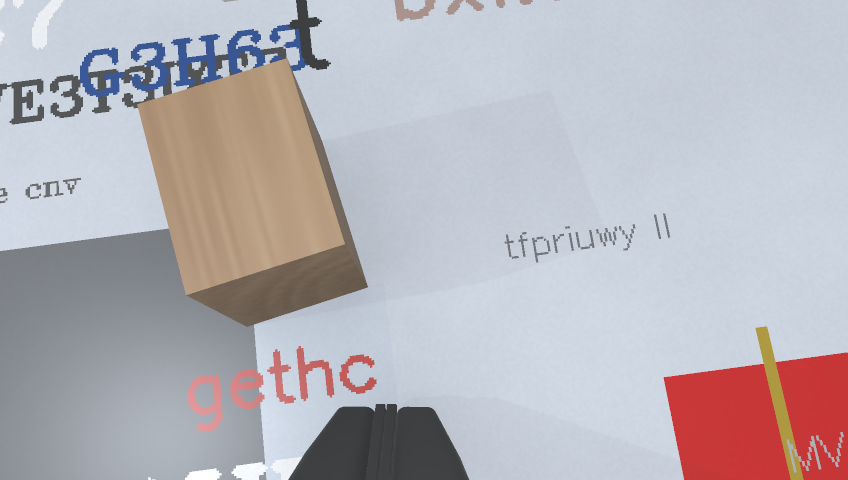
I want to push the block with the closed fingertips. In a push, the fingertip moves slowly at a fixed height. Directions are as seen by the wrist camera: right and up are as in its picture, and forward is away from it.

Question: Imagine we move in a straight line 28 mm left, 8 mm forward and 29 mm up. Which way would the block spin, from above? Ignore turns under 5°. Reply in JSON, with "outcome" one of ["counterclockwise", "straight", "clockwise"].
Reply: {"outcome": "clockwise"}
